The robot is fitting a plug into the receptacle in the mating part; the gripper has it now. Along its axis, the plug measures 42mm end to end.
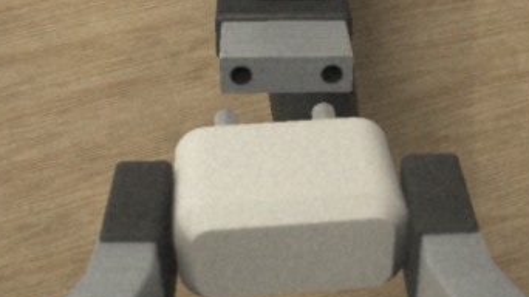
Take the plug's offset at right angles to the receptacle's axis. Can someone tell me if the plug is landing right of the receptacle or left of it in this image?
It's landing left of it.
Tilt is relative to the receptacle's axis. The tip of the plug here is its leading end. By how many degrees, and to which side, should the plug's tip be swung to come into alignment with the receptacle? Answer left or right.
3 degrees, right
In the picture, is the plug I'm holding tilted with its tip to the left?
Yes
